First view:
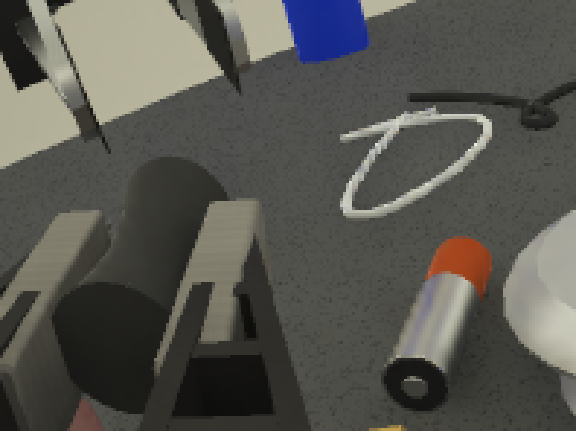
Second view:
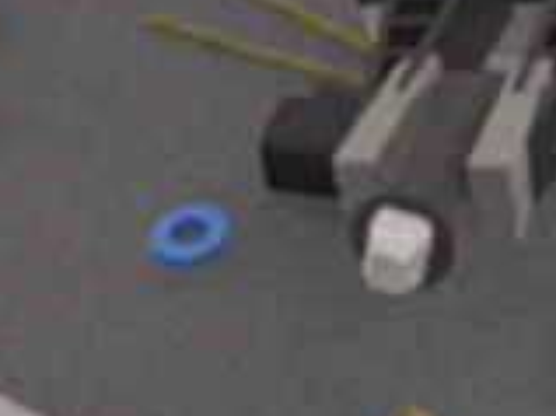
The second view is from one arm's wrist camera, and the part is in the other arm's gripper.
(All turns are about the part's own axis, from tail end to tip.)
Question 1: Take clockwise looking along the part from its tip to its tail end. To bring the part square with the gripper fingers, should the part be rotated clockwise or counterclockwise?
counterclockwise
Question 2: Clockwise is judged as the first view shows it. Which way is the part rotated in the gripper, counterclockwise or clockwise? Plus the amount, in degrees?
counterclockwise, 19 degrees
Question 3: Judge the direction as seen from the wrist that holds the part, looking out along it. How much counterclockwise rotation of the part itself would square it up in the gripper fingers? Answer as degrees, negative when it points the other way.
-19
